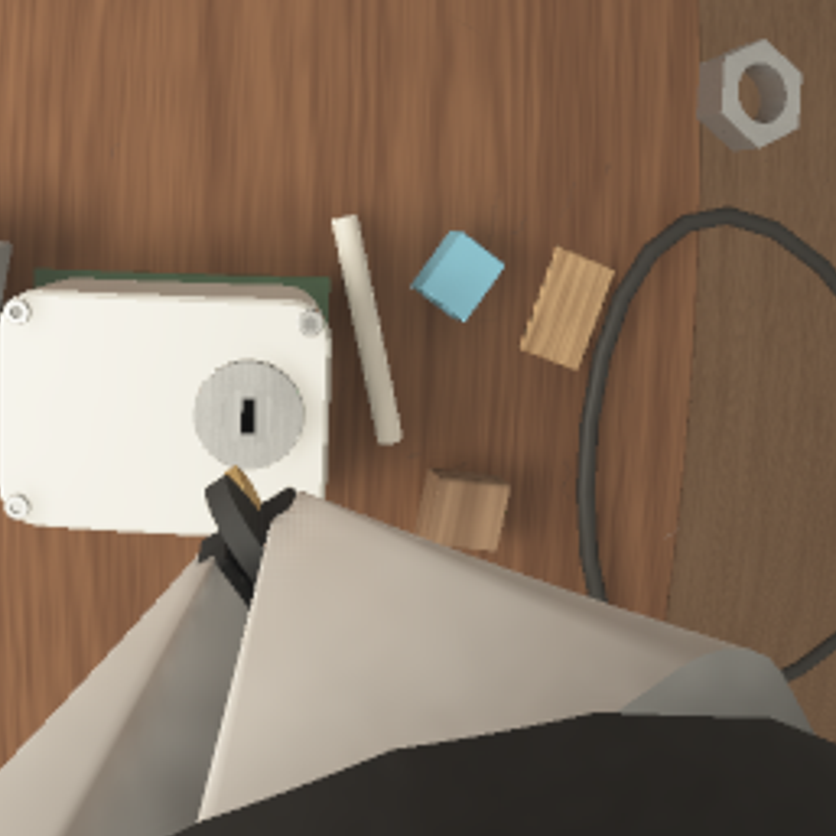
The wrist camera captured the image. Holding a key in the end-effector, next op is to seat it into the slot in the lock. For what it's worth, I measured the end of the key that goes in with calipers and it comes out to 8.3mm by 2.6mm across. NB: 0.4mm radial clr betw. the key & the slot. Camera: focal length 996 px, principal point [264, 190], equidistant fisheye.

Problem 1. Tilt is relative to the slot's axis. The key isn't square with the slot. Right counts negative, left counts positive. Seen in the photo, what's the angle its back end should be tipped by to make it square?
7°

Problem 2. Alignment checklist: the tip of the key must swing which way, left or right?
right

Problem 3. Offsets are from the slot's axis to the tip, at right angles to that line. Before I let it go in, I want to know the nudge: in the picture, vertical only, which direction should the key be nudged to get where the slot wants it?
Down

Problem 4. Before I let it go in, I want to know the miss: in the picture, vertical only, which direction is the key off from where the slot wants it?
Up

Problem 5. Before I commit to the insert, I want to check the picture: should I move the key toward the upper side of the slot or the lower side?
Move it toward the lower side in the picture.

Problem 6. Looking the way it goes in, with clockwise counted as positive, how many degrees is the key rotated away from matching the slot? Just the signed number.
-36

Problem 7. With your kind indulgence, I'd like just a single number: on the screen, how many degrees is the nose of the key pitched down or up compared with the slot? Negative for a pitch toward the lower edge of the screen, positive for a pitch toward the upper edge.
+3°
